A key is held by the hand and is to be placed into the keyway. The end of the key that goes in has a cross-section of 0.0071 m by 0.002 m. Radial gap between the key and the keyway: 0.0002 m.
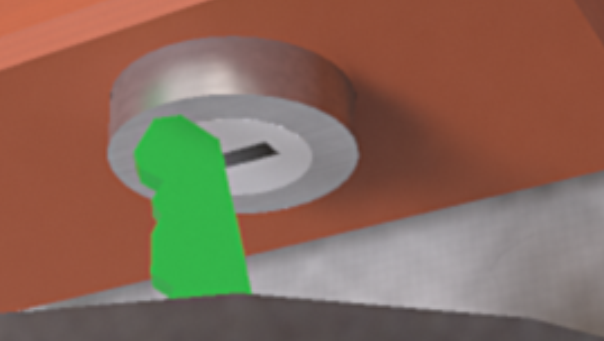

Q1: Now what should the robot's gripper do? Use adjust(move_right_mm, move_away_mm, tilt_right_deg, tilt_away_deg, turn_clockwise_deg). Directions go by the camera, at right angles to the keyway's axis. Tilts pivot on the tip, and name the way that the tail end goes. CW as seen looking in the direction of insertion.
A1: adjust(5.2, 7.8, -9, 11, -30)
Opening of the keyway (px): (232, 158)
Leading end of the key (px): (168, 124)
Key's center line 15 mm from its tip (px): (197, 282)
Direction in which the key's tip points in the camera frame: [-0.17, -0.77, 0.61]
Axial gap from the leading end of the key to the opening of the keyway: 1.4 mm
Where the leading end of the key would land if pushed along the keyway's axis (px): (168, 109)
